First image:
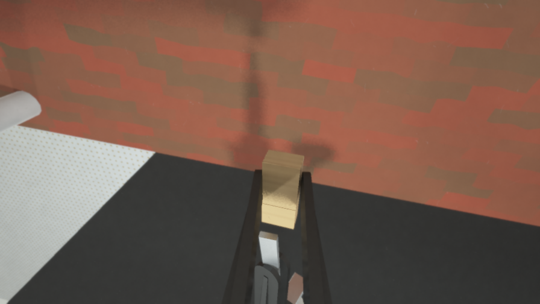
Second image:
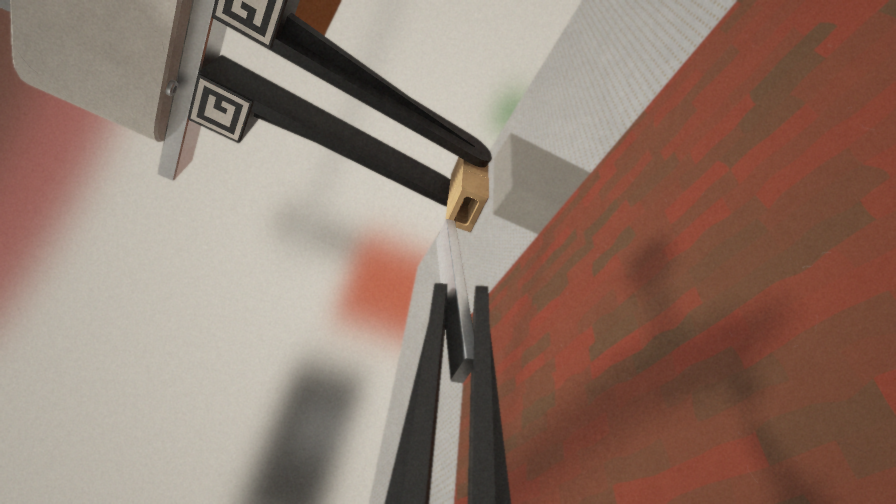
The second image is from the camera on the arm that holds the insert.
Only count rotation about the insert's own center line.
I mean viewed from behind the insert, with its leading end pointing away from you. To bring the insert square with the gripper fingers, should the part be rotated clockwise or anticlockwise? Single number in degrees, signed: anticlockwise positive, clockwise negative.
20

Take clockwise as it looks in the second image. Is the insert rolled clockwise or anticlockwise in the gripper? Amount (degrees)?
20° clockwise

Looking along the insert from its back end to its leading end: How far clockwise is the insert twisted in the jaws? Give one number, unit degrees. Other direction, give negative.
20

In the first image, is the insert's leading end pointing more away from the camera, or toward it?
toward
